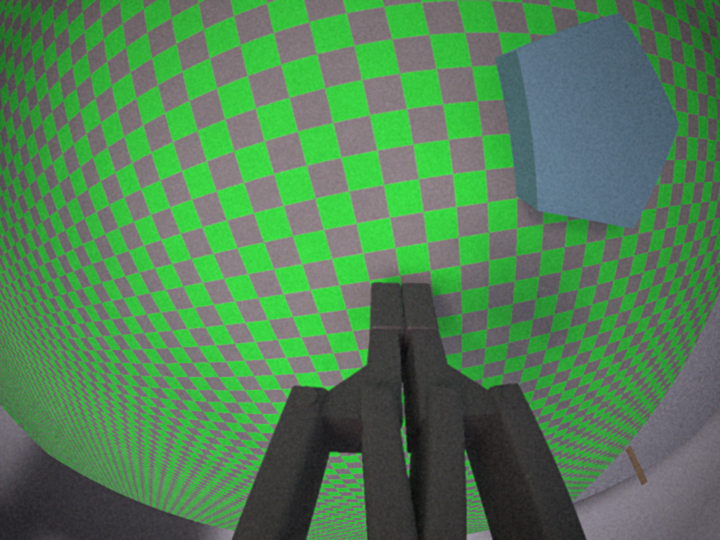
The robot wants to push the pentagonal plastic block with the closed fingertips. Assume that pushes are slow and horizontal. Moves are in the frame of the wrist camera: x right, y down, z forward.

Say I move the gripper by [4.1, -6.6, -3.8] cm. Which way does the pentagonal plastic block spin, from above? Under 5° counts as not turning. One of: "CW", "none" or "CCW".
CW

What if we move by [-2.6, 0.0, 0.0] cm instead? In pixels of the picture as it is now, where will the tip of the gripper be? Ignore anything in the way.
[316, 313]
